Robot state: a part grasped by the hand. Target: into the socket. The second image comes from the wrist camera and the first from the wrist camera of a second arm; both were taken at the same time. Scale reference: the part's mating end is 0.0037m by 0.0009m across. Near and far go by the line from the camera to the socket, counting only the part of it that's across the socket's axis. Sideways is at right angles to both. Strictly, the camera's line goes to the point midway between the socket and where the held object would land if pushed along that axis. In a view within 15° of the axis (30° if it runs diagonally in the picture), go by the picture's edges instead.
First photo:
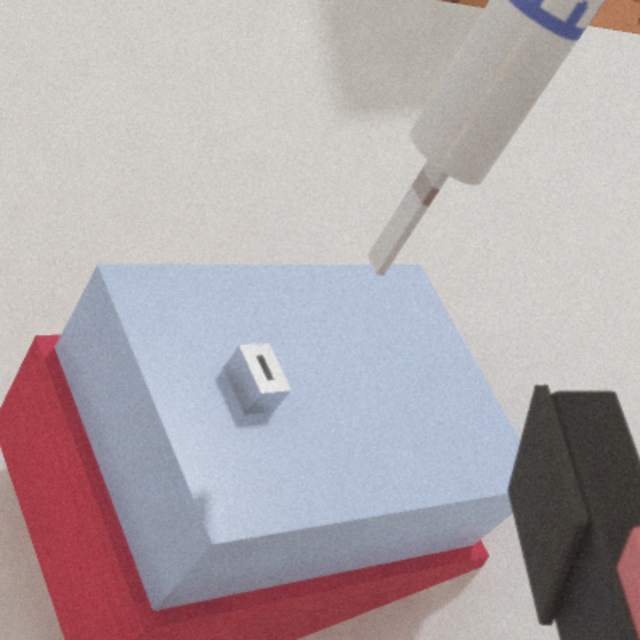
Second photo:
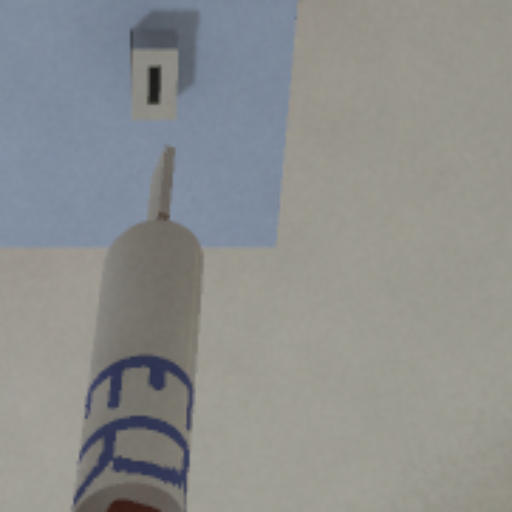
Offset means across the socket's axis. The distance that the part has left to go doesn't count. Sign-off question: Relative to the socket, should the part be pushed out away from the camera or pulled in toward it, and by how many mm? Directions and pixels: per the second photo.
Out away from the camera, 3.6 mm
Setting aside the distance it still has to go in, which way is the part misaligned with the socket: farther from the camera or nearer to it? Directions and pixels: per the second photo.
Nearer
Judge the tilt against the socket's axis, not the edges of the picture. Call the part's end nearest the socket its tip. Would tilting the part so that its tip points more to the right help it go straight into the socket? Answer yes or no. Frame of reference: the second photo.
no
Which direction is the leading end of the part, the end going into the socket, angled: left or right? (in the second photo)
right
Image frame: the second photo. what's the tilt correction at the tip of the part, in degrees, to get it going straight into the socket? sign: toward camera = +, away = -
-10°
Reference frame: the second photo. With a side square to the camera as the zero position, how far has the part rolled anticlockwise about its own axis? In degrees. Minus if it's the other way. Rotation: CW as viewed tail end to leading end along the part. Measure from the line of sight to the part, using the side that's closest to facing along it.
-16
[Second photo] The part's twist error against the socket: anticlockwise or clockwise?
The twist error is clockwise.
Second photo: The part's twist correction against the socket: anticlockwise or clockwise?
The twist correction is anticlockwise.
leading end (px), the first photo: (375, 265)
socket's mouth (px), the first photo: (265, 367)
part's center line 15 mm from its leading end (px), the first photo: (450, 149)
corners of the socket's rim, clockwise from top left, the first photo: (255, 355), (263, 355), (274, 379), (267, 380)
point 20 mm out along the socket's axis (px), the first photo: (345, 263)
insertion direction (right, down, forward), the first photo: [-0.43, 0.54, 0.73]
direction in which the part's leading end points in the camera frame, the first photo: [-0.42, 0.69, 0.59]
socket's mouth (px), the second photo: (154, 85)
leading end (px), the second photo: (163, 161)
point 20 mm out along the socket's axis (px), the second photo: (159, 178)
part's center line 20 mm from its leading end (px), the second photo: (148, 315)
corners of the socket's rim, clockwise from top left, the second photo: (149, 66), (160, 66), (159, 103), (148, 103)
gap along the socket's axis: 23.8 mm
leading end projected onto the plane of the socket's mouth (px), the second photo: (156, 50)
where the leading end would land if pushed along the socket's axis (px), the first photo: (275, 390)
